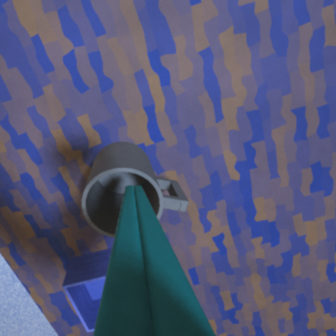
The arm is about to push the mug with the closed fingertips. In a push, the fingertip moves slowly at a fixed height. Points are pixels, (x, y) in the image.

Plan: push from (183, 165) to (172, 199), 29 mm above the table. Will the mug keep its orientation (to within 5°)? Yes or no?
No
